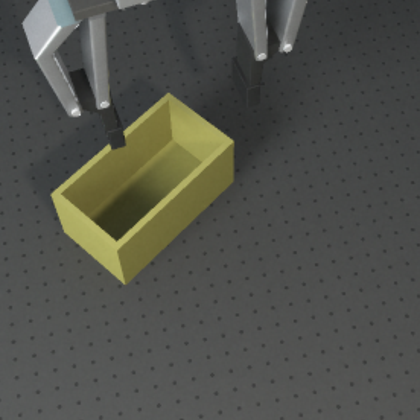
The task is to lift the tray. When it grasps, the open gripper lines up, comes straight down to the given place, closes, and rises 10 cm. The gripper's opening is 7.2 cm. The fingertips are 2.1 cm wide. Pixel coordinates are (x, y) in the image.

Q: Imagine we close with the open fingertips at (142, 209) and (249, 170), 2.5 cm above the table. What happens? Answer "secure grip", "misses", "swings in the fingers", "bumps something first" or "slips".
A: secure grip
